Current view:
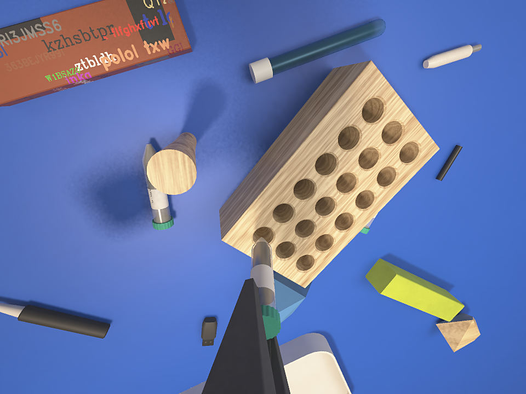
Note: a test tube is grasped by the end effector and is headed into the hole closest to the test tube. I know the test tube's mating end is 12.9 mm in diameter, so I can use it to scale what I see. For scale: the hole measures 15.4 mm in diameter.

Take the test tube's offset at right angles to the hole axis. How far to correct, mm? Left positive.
-1.8 mm
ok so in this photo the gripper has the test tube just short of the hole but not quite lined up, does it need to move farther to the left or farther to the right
farther to the right
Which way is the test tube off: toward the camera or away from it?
Toward the camera, 4.2 mm.
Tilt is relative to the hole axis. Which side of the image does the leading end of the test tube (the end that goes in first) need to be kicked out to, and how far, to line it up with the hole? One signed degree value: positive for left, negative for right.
11°
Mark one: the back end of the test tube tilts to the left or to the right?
left
